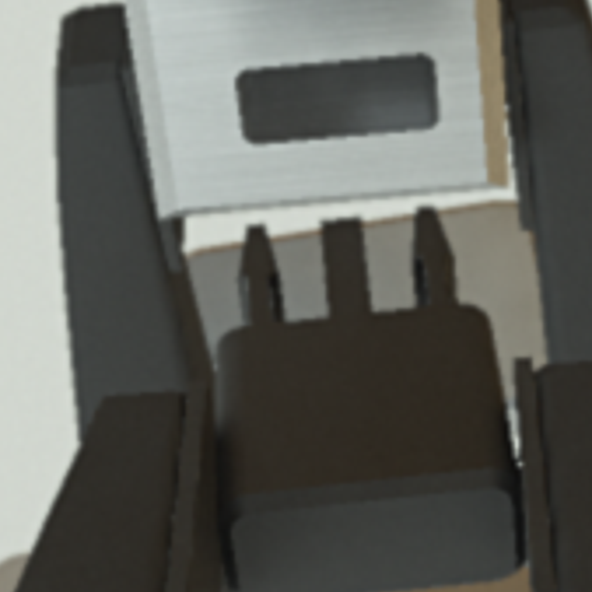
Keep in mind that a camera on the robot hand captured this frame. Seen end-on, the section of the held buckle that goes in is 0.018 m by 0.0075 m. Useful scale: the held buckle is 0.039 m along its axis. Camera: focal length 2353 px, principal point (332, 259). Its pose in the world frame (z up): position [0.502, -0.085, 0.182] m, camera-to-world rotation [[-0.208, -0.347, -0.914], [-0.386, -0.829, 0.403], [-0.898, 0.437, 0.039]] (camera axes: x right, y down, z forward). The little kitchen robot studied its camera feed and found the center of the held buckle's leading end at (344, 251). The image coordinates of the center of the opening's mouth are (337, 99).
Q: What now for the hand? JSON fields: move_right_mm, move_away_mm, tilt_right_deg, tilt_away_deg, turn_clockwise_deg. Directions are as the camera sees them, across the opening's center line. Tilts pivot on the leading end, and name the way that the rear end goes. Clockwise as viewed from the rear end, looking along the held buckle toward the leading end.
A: {"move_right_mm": -0.2, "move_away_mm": -2.6, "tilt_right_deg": -2, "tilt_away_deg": 0, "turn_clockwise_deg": 0}
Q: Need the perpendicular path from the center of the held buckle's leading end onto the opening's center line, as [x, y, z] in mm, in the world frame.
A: [2.1, 1.4, -0.8]
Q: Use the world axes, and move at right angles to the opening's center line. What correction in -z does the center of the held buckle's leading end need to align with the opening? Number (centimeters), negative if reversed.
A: 0.08
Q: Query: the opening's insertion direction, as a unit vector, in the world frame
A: [-0.58, 0.79, -0.20]
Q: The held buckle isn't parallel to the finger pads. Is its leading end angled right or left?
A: left
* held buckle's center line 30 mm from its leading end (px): (366, 467)
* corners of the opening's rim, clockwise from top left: (232, 70), (435, 51), (441, 129), (243, 146)
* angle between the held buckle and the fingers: 4°
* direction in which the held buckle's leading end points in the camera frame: [-0.05, -0.54, 0.84]
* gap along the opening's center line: 2.20 cm
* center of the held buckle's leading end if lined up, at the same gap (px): (340, 225)
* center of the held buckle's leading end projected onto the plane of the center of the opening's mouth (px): (341, 124)
